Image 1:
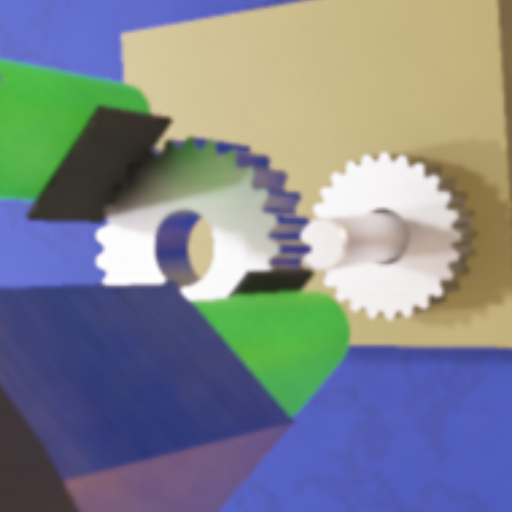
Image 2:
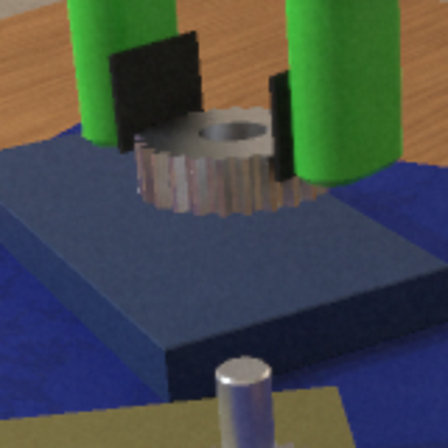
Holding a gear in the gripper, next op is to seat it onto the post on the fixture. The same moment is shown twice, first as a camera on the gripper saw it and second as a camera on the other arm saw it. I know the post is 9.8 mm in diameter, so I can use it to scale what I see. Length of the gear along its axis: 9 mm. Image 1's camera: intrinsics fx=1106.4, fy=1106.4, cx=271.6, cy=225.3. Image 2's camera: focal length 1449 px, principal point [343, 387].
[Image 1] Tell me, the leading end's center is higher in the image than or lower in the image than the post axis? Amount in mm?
1.3 mm higher

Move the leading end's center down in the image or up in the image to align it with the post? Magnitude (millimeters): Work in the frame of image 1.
1.3 mm down

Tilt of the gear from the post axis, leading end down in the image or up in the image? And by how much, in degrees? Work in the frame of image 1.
4° down

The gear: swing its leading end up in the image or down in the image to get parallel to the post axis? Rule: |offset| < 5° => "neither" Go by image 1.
neither

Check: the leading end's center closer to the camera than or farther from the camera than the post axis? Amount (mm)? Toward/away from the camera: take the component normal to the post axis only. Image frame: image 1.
1.6 mm closer

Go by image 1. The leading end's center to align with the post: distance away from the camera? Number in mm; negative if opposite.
1.6
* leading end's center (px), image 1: [219, 248]
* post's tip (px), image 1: [321, 244]
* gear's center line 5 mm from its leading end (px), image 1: [200, 248]
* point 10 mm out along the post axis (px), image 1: [292, 248]
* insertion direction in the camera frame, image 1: [0.53, -0.05, 0.85]
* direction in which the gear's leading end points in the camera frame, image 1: [0.53, 0.02, 0.85]
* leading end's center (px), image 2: [237, 184]
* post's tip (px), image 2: [242, 368]
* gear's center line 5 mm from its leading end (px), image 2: [235, 155]
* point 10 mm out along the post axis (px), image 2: [239, 318]
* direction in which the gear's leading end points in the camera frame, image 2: [0.04, 0.90, 0.43]
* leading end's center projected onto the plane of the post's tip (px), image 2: [250, 364]
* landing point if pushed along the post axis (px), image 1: [328, 236]

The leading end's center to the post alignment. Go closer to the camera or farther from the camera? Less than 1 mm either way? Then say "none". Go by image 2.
closer
